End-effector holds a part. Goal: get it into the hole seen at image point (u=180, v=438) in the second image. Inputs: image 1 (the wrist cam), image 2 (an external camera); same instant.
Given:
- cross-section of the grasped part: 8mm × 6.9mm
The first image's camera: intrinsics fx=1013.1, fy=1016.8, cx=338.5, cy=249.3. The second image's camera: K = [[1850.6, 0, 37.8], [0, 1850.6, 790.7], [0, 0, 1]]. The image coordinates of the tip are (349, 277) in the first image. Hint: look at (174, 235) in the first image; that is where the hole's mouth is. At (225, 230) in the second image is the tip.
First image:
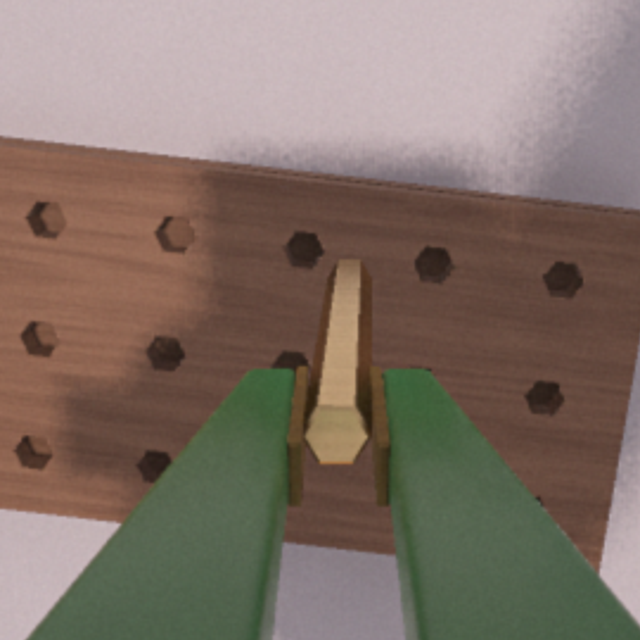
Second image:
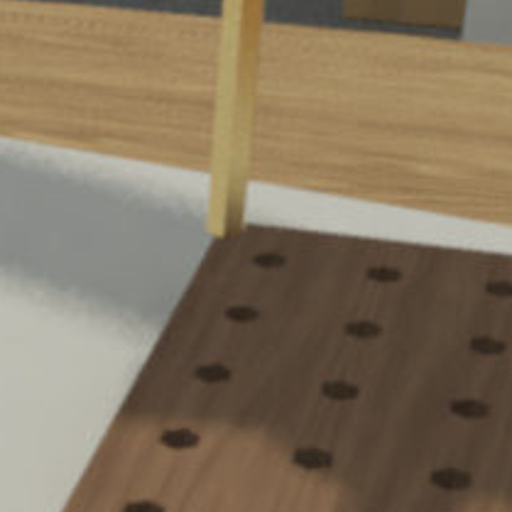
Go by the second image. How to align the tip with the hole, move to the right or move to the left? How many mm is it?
Left, 6.5 mm
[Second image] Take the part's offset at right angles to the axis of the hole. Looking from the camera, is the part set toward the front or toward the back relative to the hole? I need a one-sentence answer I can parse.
It is set toward the back.
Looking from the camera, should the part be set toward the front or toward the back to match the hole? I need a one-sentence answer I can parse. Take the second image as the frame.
It should be set toward the front.
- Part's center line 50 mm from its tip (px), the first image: (341, 370)
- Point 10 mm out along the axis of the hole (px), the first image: (164, 244)
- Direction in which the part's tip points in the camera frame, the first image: [0.03, -0.22, 0.98]
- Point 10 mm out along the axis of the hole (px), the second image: (182, 390)
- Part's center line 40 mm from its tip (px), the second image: (242, 17)
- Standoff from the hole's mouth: 25.0 mm
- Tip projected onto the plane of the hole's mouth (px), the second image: (218, 349)
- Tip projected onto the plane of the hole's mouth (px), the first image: (352, 250)
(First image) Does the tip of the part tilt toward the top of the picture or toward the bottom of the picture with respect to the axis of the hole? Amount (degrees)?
Up, 1°
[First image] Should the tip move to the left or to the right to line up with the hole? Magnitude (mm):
Left, 36.2 mm
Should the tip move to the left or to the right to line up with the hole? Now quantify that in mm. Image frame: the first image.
Left, 36.2 mm
